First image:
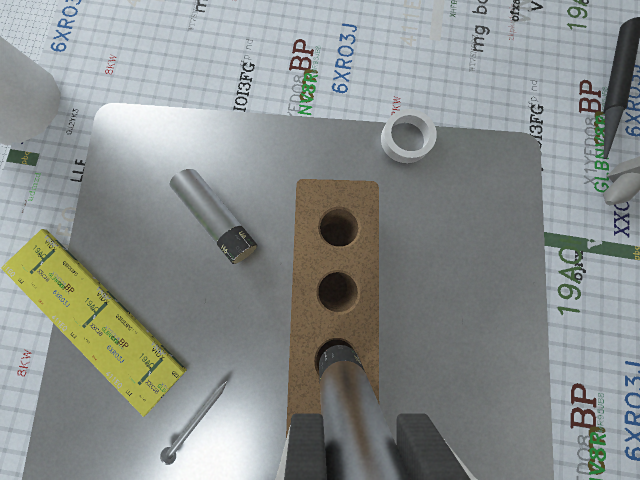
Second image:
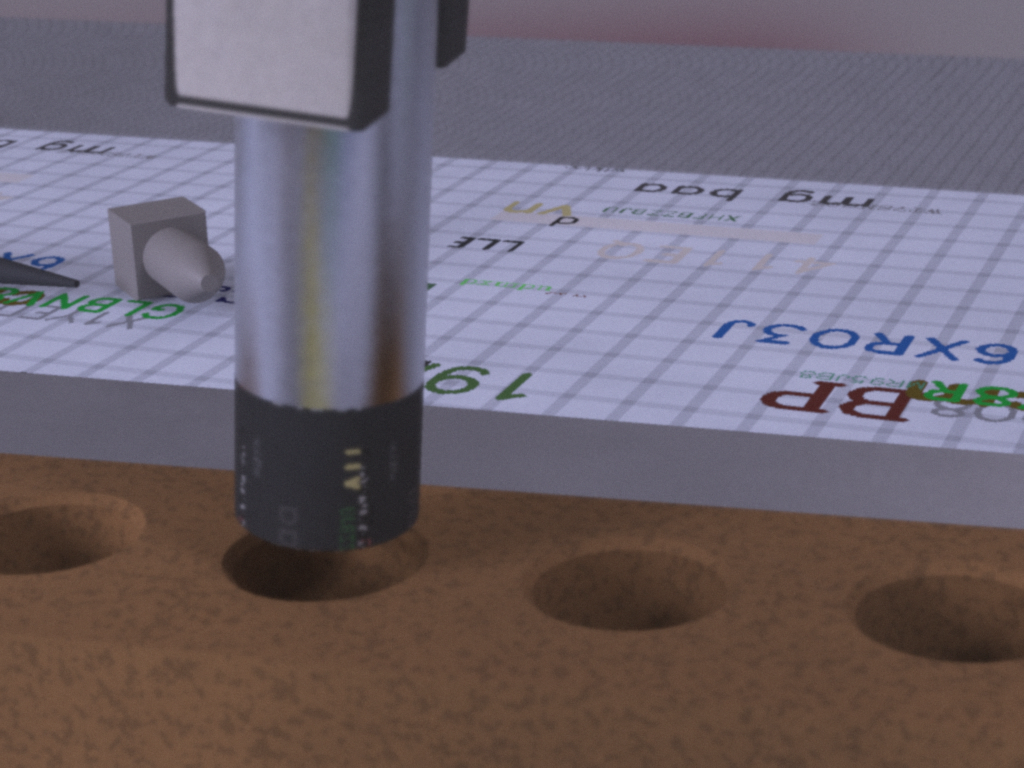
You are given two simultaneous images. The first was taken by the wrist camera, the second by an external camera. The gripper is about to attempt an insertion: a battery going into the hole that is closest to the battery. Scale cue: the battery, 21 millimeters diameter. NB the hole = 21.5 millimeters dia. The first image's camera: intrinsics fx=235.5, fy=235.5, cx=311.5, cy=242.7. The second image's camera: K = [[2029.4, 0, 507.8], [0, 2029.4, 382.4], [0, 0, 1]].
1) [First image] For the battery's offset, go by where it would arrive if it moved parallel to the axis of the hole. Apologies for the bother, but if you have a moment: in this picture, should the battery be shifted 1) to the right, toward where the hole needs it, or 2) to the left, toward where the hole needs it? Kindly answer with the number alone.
2

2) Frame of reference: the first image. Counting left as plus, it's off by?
-0.7 mm

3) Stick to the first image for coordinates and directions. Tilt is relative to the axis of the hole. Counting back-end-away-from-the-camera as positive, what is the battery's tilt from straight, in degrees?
5 degrees

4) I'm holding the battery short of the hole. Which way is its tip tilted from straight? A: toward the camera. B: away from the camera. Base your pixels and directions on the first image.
A

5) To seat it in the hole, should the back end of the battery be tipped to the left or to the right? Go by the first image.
right

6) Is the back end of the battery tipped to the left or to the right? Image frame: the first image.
left

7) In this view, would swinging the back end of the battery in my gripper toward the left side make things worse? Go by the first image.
Yes
